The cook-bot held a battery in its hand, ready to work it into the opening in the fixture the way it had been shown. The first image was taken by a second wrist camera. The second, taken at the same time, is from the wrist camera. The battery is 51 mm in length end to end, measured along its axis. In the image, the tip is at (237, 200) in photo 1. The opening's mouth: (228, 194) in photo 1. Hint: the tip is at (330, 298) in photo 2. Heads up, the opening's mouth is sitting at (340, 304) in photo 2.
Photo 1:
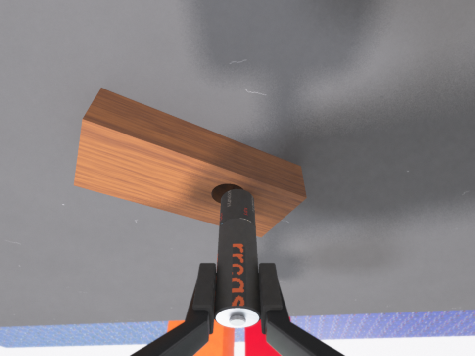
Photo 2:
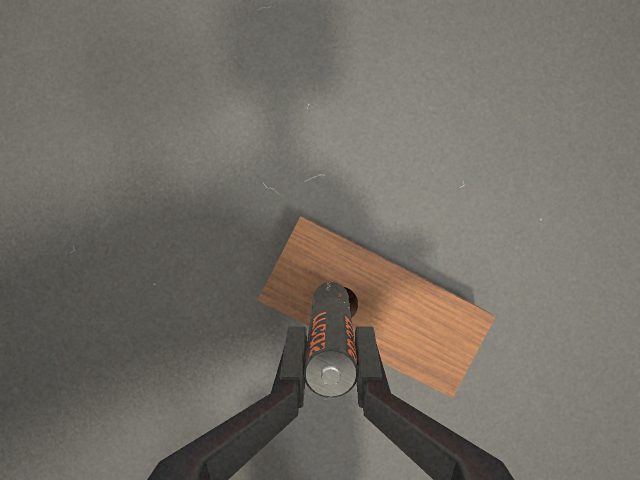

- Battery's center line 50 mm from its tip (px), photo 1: (237, 318)
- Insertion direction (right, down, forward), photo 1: [0.01, -0.75, 0.66]
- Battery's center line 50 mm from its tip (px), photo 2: (330, 373)
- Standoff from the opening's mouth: 1.1 mm
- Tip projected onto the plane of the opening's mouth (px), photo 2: (330, 297)
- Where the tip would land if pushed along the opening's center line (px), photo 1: (237, 198)
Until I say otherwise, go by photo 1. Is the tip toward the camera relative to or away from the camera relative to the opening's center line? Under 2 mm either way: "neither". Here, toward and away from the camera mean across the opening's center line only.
Away
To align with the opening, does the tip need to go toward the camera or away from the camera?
Toward
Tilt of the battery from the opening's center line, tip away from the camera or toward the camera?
Away
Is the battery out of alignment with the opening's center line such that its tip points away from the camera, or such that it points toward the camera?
Away
